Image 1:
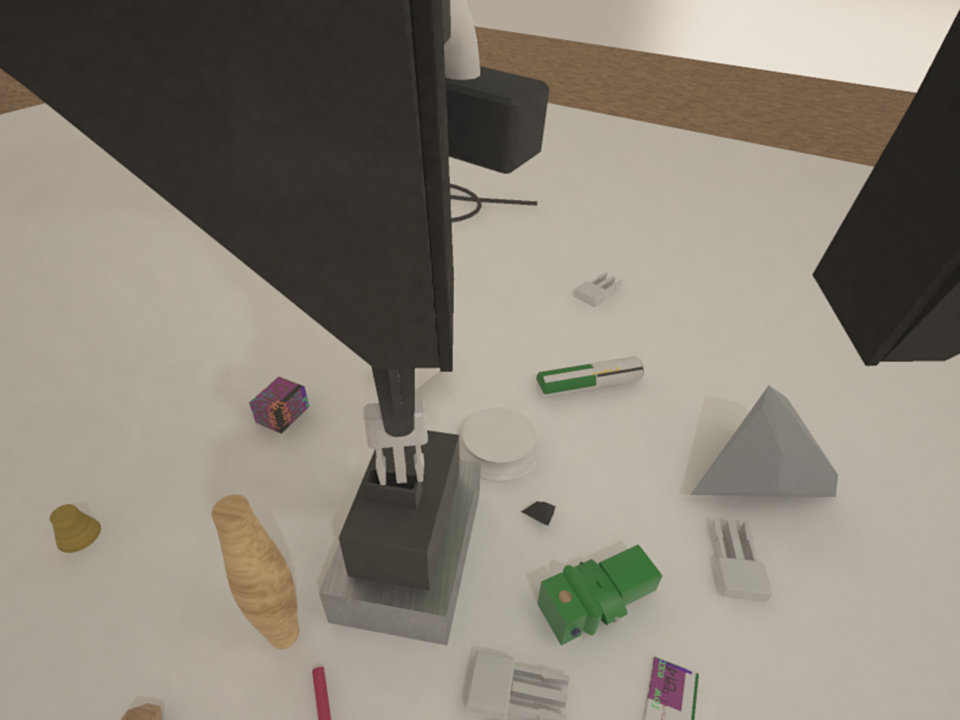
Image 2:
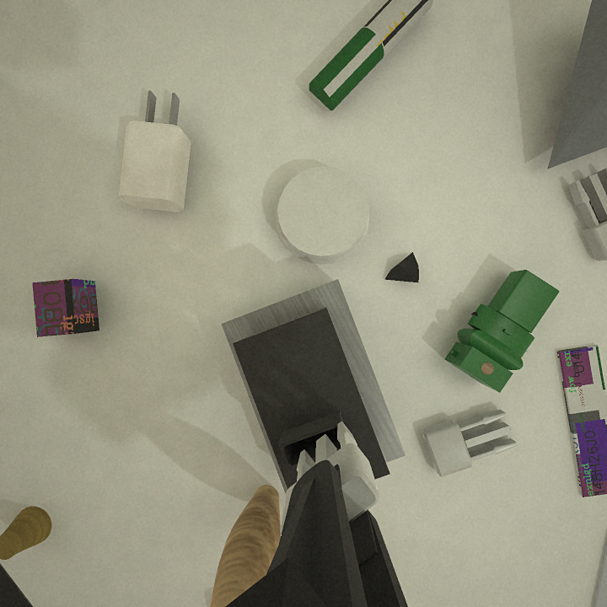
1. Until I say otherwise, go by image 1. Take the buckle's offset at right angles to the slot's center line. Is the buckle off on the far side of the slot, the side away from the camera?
No
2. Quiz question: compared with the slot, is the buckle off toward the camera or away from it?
Toward it
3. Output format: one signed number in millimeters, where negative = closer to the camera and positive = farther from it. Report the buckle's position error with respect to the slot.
-1
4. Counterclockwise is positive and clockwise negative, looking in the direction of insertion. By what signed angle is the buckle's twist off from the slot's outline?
+17°
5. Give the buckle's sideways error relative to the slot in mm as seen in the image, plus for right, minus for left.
+4 mm
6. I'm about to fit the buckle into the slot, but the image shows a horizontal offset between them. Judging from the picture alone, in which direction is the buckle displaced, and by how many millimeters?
Right, 4 mm.
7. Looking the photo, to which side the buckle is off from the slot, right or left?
Right
